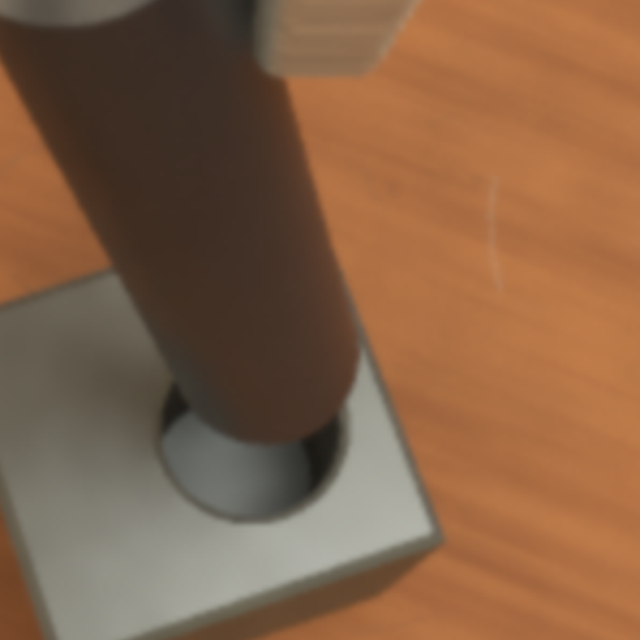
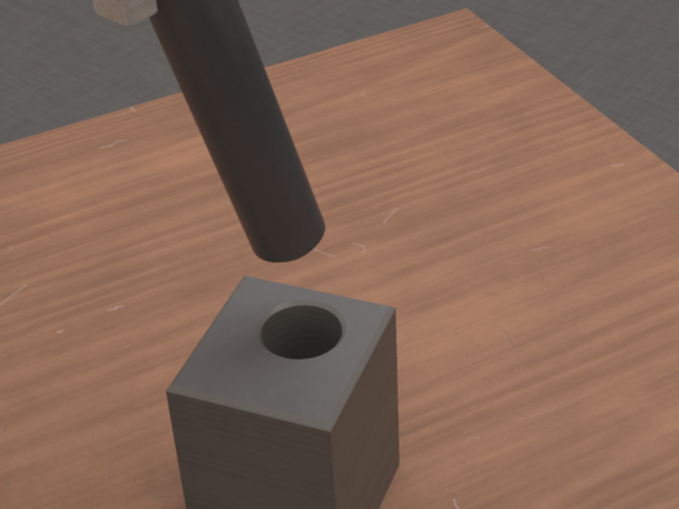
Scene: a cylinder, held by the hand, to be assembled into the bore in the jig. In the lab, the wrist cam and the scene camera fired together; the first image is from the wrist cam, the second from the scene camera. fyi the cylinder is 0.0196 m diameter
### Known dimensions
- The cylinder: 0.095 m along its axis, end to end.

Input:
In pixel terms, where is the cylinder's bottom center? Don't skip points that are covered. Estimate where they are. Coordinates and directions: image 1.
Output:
(270, 363)
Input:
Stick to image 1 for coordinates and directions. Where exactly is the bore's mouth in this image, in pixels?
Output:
(251, 425)
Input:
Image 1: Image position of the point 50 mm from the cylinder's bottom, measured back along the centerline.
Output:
(189, 167)
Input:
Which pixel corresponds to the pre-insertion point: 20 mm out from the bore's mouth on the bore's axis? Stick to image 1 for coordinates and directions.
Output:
(263, 391)
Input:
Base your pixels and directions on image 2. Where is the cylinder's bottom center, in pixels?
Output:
(290, 240)
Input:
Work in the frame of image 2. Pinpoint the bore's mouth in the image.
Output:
(301, 328)
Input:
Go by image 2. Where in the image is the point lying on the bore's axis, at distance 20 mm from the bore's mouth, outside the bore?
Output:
(296, 270)
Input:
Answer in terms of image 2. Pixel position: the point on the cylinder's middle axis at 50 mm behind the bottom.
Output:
(226, 86)
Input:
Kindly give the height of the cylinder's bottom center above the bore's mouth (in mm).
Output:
29.2 mm
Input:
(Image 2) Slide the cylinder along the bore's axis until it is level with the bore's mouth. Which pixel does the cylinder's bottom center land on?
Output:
(297, 327)
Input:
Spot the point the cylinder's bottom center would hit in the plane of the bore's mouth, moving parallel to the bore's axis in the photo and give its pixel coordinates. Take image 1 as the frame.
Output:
(250, 416)
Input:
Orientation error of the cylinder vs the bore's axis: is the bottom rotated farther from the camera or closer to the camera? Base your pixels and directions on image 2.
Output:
farther
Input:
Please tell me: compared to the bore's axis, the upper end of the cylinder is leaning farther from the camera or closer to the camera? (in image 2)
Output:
closer
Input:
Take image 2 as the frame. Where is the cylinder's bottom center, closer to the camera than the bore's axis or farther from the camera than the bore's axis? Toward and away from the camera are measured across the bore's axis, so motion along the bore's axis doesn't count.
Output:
farther
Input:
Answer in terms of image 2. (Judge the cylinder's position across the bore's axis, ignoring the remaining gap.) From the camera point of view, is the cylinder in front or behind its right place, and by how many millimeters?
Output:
Behind, 0.8 mm
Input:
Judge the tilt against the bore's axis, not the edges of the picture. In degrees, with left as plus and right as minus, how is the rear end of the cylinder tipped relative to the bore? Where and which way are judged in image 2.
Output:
+14°
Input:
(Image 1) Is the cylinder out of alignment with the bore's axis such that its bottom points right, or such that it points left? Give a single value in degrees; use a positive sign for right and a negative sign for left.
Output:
12
